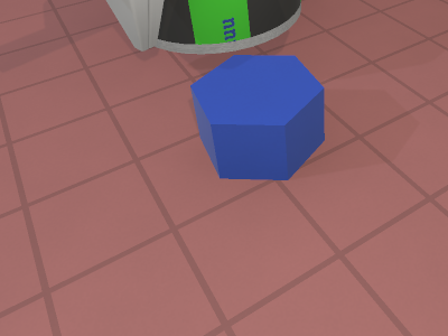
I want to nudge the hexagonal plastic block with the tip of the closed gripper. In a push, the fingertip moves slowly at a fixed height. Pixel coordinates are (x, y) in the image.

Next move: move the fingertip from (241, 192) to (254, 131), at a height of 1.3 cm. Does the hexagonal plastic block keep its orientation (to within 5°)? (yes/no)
yes
